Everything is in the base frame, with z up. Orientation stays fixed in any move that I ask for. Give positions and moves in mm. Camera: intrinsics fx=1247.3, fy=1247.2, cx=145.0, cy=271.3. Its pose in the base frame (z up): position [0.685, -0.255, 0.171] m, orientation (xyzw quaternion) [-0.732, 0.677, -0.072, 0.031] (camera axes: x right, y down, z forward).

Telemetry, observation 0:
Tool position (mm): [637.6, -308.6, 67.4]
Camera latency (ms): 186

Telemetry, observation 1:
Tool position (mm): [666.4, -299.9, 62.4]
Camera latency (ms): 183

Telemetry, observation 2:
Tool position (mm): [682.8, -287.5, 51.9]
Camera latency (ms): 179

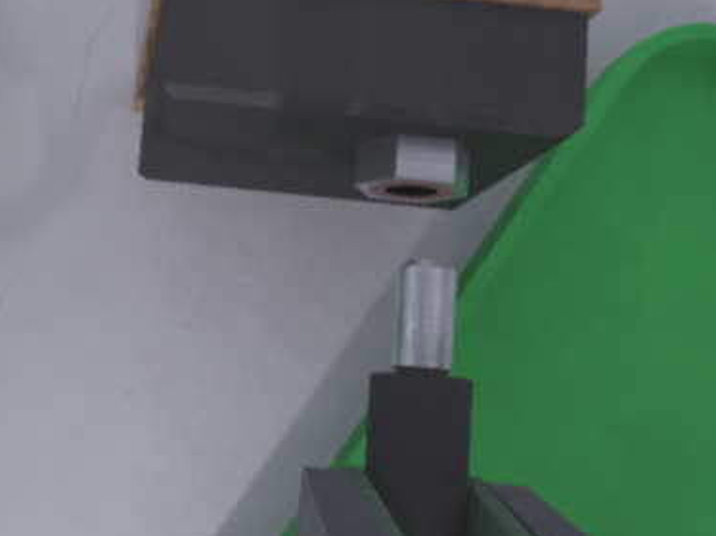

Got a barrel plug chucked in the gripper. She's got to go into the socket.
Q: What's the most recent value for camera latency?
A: 179 ms
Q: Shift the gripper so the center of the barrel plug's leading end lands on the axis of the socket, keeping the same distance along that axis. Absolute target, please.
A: [682.7, -292.1, 26.6]
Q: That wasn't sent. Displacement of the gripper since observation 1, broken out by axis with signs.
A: [16.4, 12.4, -10.5]
